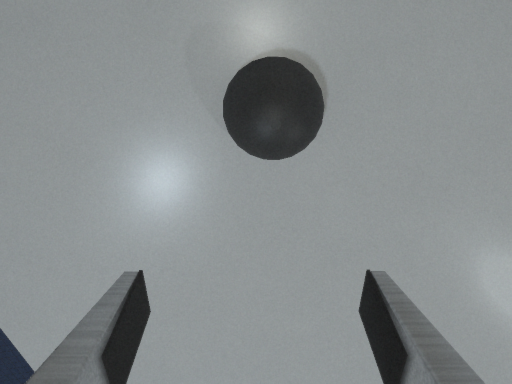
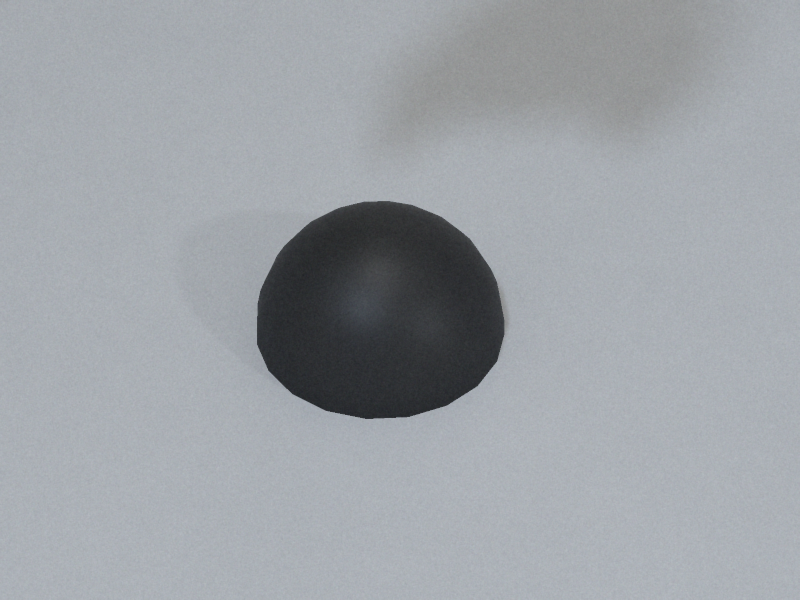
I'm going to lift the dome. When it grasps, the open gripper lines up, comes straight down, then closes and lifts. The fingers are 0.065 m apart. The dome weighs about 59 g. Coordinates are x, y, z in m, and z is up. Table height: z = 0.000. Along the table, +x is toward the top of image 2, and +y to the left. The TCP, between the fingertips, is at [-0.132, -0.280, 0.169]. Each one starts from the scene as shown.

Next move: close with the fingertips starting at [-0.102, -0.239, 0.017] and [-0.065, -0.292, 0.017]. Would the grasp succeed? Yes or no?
No

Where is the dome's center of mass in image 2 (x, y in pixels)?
[380, 291]

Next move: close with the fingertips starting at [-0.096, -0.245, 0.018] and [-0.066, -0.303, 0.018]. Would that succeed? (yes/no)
no

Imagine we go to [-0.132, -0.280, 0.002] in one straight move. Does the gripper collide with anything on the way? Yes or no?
Yes

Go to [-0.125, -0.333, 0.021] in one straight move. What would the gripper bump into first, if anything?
The dome
